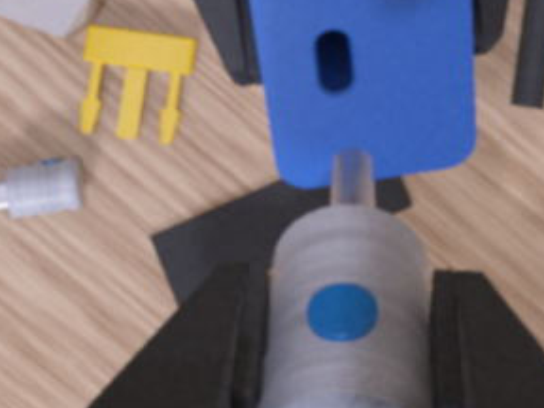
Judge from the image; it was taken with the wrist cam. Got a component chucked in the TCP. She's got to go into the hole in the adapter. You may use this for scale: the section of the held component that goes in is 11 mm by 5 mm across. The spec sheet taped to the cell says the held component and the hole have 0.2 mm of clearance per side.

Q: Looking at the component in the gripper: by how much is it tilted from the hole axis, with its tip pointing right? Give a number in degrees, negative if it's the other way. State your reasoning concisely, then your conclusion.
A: Tip at (354, 179)
30 mm back along its center line: (347, 365)
If it were straight, that would be at (384, 362)
The difference has a component of 36.2 px left
At about 9.55 px/mm, that's 36.2 / 9.55 = 3.8 mm
Its back end leans asin(3.8 / 30) = 7° that way, so its tip points right
Final answer: 7
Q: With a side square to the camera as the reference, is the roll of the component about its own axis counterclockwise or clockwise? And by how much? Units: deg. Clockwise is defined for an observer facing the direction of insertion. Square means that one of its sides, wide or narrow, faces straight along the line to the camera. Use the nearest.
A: Counterclockwise, 4°
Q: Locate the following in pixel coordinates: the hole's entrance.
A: (335, 63)
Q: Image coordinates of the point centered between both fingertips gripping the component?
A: (349, 308)
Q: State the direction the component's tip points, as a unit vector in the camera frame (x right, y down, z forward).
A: [0.02, -0.49, 0.87]
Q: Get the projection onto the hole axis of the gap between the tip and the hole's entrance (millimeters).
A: 27.4 mm
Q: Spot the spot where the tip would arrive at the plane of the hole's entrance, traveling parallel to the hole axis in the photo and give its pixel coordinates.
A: (335, 63)
